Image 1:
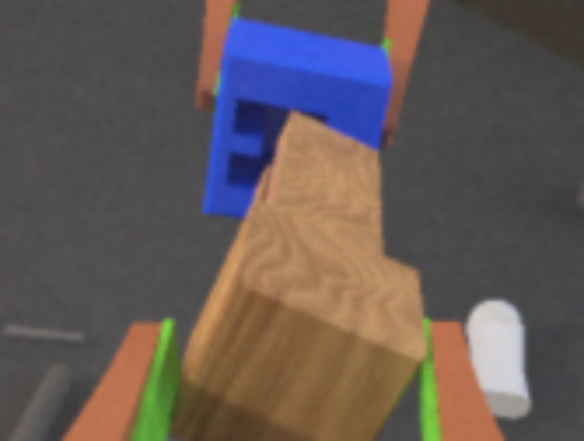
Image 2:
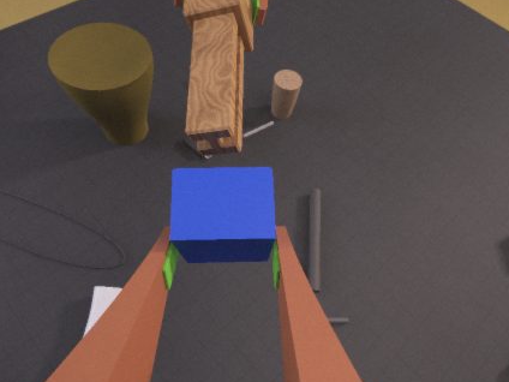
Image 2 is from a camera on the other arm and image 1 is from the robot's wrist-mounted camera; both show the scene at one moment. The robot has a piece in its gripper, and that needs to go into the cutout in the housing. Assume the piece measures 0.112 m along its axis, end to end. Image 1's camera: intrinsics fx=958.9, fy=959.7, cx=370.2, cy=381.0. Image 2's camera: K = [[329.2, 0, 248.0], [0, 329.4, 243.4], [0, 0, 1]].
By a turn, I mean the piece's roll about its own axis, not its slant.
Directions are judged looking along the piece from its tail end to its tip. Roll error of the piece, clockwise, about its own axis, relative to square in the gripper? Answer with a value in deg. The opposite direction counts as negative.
27
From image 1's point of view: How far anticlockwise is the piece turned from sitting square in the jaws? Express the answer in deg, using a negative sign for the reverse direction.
-27
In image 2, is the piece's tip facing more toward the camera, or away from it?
Toward
